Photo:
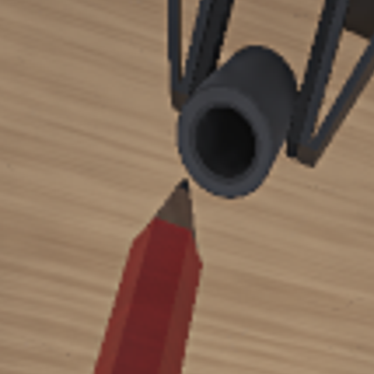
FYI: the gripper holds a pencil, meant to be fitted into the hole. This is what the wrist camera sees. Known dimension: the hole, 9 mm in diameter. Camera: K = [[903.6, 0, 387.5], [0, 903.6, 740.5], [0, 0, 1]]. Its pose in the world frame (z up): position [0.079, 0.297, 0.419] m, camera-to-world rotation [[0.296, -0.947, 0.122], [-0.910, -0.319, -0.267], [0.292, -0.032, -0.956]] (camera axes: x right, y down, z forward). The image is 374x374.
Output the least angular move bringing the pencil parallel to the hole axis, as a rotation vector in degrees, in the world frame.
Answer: [-5, 8, -5]

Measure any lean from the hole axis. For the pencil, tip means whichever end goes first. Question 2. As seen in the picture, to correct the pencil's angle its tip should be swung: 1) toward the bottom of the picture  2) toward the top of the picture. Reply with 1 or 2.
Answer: 1

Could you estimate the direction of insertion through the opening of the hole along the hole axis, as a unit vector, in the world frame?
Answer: [0.76, 0.00, -0.65]

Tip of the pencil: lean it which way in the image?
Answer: Right

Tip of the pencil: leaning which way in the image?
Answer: Left

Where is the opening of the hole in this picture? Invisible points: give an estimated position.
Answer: [224, 143]

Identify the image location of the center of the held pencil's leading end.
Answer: [185, 181]

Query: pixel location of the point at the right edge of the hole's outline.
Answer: [255, 144]

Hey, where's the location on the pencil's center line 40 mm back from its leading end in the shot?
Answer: [143, 353]

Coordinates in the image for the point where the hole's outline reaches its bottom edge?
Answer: [228, 179]

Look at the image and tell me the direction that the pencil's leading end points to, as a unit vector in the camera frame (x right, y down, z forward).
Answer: [-0.02, -0.81, 0.58]

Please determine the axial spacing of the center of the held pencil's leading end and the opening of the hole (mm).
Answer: 19.8 mm

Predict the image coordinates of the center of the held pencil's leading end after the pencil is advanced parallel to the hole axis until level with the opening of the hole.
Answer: [211, 147]

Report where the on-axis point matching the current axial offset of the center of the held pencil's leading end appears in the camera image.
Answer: [199, 177]

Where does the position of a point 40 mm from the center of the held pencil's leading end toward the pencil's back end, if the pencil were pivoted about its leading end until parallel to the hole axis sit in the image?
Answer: [107, 282]
